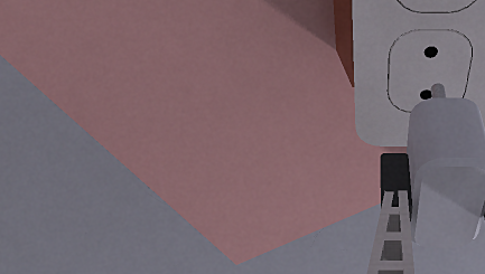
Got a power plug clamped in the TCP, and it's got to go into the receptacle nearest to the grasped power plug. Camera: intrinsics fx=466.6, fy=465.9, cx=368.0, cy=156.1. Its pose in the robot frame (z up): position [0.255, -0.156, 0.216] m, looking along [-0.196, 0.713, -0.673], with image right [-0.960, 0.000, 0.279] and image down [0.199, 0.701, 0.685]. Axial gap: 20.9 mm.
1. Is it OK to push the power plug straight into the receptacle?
Yes. It's lined up and straight, so push it straight in.

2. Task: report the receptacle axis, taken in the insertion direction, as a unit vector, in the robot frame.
[-0.28, 0.00, -0.96]

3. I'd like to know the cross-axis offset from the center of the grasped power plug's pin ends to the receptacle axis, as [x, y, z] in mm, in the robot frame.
[0.0, 0.2, 0.0]

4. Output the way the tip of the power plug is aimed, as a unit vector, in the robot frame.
[-0.28, -0.01, -0.96]

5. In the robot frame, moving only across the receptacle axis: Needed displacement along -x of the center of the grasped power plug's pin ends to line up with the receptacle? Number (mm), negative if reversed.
0

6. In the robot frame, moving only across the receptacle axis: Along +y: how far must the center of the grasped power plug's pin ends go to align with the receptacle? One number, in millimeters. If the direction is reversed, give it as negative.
0

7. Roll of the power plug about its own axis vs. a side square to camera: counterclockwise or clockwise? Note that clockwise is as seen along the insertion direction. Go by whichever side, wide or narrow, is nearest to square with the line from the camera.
Clockwise
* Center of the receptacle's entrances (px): [428, 74]
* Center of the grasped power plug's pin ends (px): [434, 110]
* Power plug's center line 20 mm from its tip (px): [440, 152]
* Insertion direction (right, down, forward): [0.00, -0.71, 0.70]
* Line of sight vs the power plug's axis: 41°
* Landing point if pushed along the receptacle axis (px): [428, 73]
